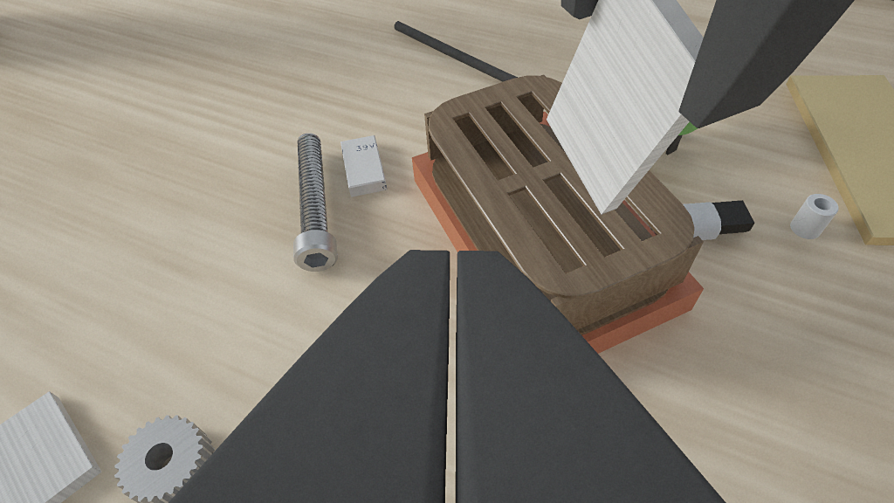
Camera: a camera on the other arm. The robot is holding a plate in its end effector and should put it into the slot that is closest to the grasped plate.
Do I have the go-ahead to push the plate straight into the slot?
No. Swing the plate's tail end 12° left and 13° away from the camera, pivoting on its tip. Shift the plate 3.7 mm right and 3.5 mm toward the camera. Then guide it straight in.
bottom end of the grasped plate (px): [580, 163]
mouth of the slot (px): [581, 212]
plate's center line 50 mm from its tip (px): [640, 63]
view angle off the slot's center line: 42°
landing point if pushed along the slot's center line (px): [572, 203]
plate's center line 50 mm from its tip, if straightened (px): [607, 28]
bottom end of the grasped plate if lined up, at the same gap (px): [590, 172]
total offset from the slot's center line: 5.1 mm
